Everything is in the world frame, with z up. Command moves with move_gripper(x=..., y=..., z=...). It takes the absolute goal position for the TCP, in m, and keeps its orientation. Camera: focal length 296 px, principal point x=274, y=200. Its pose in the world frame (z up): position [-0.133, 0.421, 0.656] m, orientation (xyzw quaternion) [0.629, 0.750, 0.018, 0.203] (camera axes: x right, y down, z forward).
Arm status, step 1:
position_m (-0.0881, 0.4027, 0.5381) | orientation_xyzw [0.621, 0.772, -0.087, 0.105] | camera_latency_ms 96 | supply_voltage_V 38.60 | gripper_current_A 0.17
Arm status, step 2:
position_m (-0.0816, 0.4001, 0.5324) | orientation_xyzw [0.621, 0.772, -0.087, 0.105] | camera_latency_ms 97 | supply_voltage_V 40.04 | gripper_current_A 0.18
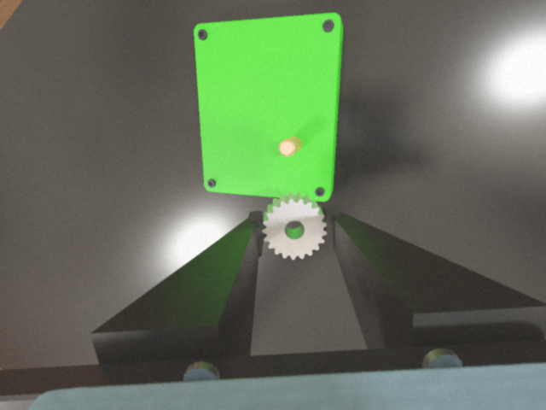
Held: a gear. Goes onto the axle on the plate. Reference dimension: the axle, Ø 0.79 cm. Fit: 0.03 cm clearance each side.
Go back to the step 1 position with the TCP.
move_gripper(x=-0.0881, y=0.4027, z=0.5381)
